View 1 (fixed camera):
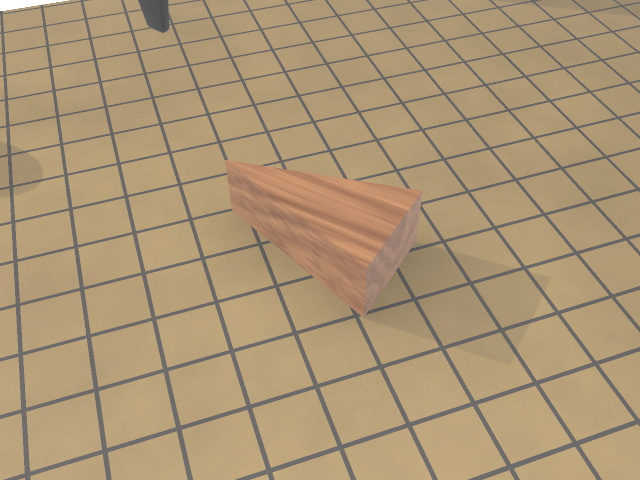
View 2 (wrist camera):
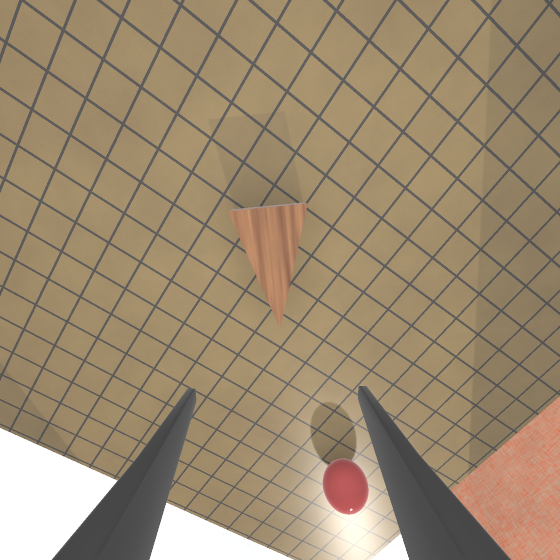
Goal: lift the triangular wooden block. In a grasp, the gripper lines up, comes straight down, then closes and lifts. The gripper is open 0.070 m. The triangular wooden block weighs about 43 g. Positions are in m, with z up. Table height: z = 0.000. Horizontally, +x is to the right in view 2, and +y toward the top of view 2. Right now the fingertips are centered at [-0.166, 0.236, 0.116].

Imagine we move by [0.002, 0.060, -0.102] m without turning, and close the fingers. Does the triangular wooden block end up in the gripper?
Yes.
